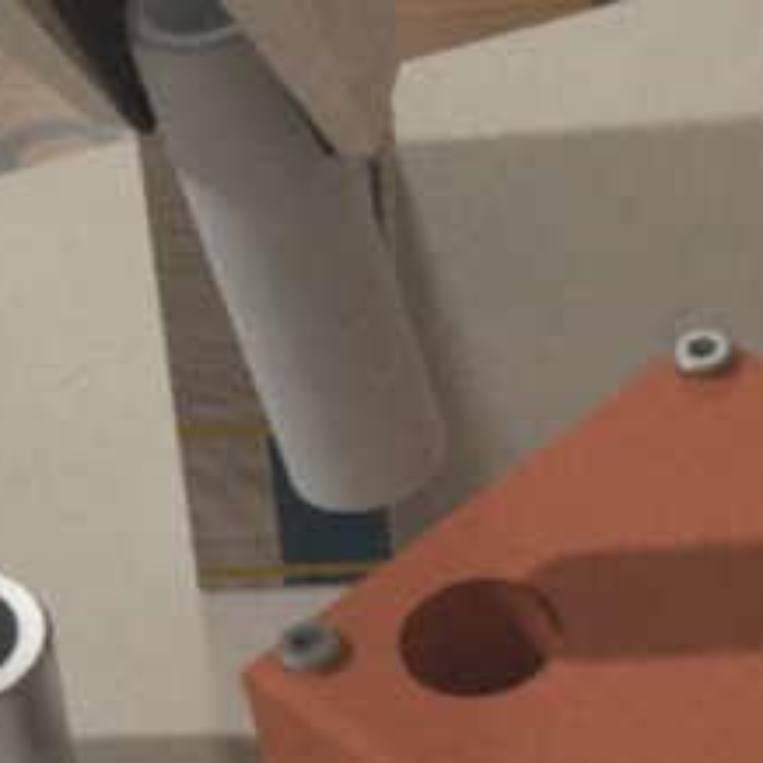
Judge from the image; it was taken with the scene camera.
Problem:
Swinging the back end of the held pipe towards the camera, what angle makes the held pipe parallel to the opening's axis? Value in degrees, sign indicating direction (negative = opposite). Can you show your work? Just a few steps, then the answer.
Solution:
If it were straight, the held pipe would be seen about 48° from end-on
It's seen about 51° from end-on
Its back end leans 51 - 48 = 3° further from the camera, so its tip points nearer to the camera
So: 3
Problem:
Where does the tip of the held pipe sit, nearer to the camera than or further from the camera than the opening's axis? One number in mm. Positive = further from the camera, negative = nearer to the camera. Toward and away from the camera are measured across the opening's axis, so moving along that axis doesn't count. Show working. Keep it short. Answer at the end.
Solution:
Tip at (368, 456), opening at (479, 636)
Gap along the axis ≈ 22.0 mm
Pushed straight in, it lands at (404, 612)
Its miss has a component of 39.6 px further from the camera
Scale that way ≈ 6.88 px/mm
Offset = 39.6 / 6.88 = 5.8 mm
So: 5.8
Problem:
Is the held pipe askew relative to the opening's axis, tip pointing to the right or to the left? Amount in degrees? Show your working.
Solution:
Tip at (368, 456)
50 mm back along its center line: (221, 36)
If it were straight, that would be at (272, 41)
The difference has a component of 48.8 px to the left
At about 11.39 px/mm, that's 48.8 / 11.39 = 4.3 mm
Its back end leans asin(4.3 / 50) = 5° that way, so its tip points to the right
So: 5° right
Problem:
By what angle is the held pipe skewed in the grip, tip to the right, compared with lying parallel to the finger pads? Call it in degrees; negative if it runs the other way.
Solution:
6
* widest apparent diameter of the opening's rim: 165 px
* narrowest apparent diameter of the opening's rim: 117 px
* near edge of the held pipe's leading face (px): (379, 507)
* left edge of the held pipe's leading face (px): (291, 478)
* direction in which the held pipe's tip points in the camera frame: [0.16, 0.64, 0.75]
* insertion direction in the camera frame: [0.07, 0.63, 0.78]
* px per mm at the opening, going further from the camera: 6.9
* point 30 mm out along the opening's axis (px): (434, 421)
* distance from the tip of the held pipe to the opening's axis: 9.1 mm
